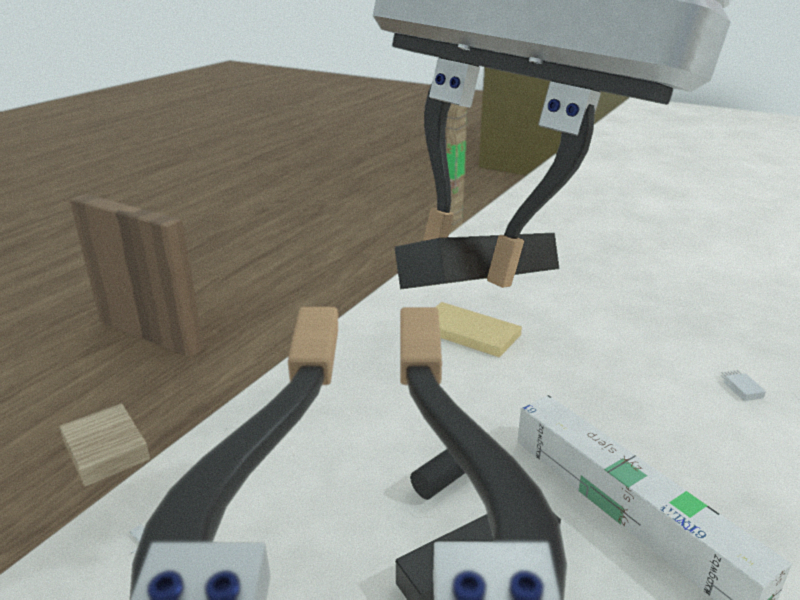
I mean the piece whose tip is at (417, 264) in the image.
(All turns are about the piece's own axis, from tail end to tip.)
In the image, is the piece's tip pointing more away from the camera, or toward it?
Toward
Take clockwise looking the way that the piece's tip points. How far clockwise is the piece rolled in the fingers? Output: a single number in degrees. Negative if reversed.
27
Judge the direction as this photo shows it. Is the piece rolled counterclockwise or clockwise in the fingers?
Counterclockwise
